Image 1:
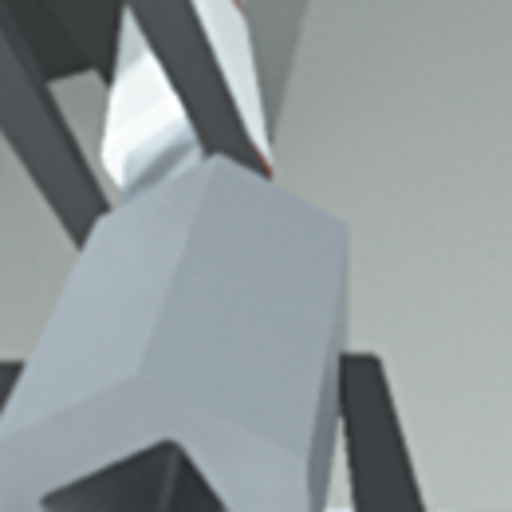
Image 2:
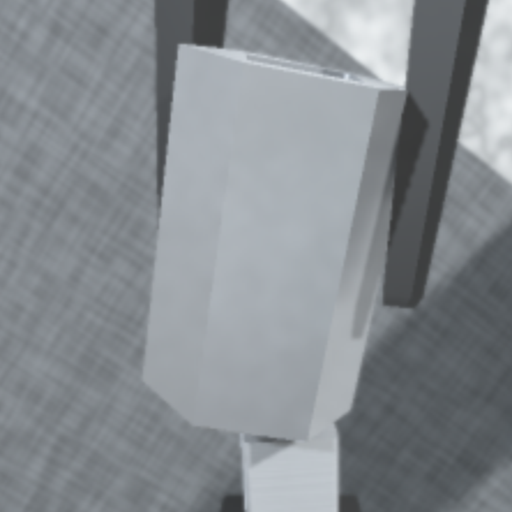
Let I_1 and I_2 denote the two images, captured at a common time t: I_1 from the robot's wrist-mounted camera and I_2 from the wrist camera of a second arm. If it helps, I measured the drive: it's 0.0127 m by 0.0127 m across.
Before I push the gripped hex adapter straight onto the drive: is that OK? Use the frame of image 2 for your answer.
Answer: Not yet. Tilt the gripped hex adapter's tail end 12° left, pivoting on its leading end. Shift the gripped hex adapter 5.3 mm right and 2.2 mm to the far side. Then push it straight on.
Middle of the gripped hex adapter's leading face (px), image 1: (225, 284)
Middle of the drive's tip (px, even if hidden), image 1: (191, 309)
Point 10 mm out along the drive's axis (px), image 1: (192, 349)
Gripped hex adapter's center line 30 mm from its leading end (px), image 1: (173, 453)
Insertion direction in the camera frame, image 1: [-0.01, -0.42, 0.91]
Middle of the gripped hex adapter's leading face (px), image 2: (247, 397)
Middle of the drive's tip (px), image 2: (287, 421)
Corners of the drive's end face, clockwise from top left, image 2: (239, 406), (326, 401), (339, 437), (244, 443)
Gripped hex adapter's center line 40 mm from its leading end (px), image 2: (301, 73)
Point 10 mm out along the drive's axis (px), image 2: (285, 352)
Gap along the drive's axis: 4.7 mm
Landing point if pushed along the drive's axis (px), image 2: (249, 429)
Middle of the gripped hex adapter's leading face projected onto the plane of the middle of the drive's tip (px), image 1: (224, 267)
